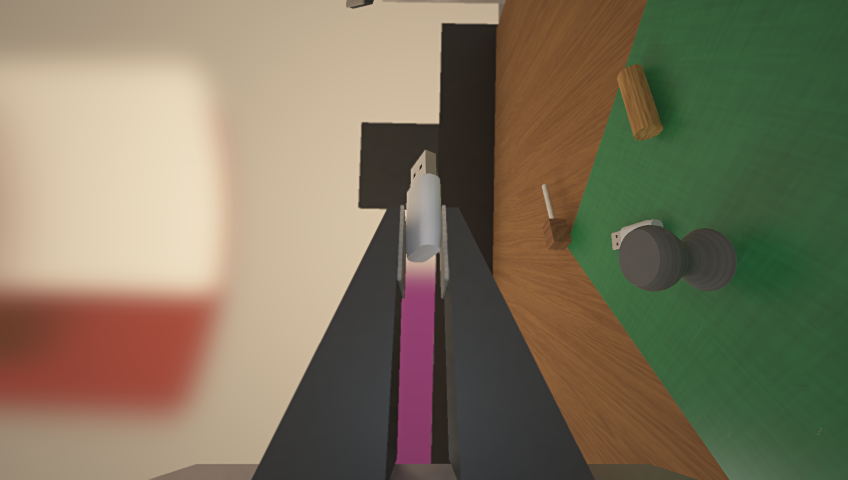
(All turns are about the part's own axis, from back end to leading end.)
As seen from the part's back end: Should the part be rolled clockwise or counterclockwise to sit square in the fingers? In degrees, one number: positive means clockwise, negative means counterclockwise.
-28

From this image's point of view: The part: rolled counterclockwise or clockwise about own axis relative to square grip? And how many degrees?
28° clockwise

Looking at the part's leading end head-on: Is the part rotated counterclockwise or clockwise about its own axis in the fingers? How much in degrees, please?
28° counterclockwise
